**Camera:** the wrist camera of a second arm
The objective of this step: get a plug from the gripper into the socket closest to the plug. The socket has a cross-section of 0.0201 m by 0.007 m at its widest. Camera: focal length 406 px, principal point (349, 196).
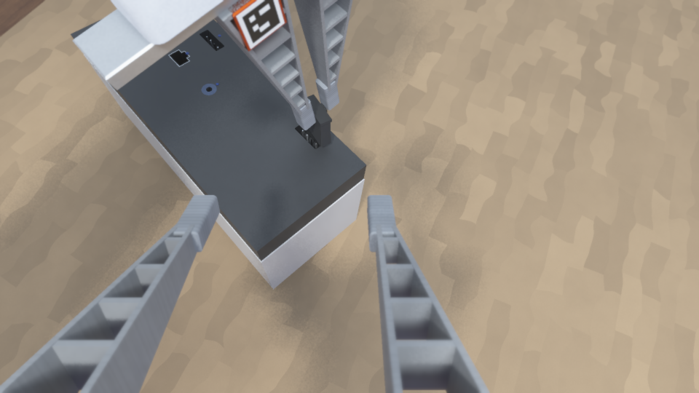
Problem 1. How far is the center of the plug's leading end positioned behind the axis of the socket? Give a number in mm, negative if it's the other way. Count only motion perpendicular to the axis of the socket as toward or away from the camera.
-1

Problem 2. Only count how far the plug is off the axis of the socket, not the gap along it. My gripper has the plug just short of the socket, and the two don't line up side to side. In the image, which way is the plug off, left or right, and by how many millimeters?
Right, 6 mm

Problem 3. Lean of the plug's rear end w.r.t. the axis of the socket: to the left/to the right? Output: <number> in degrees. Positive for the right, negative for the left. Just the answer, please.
-2

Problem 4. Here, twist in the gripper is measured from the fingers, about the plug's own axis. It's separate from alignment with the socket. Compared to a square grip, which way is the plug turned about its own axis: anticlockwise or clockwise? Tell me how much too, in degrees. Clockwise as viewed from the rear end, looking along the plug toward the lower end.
12° clockwise

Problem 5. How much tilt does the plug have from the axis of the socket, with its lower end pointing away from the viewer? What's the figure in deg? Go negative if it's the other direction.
-5

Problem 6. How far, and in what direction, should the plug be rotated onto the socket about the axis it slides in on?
13 degrees counterclockwise

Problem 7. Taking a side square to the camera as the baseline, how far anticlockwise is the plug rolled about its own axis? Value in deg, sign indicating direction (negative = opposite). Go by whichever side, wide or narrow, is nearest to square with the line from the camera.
26

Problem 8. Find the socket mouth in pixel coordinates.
(309, 135)

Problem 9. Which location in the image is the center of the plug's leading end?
(318, 134)

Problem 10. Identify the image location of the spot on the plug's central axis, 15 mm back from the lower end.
(317, 117)

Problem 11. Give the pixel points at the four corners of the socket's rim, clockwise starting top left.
(294, 128), (303, 122), (324, 143), (315, 149)

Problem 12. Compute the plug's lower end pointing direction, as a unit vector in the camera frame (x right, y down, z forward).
[-0.03, 0.50, 0.86]

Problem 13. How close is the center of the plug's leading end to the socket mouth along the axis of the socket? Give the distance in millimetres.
3 mm

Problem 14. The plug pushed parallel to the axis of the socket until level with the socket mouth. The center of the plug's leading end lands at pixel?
(318, 136)
